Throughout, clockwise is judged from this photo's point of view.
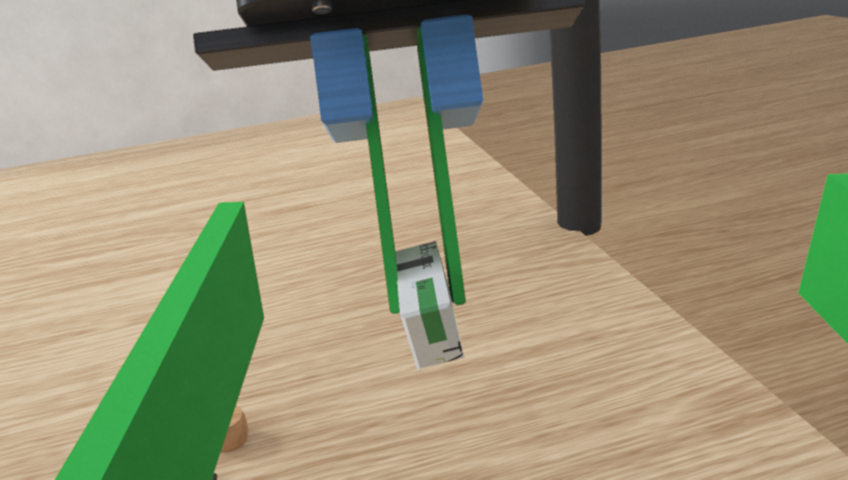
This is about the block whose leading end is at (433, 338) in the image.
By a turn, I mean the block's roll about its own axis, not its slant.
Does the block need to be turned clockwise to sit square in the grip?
yes

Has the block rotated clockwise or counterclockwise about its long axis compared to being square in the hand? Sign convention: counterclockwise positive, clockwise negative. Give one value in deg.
8
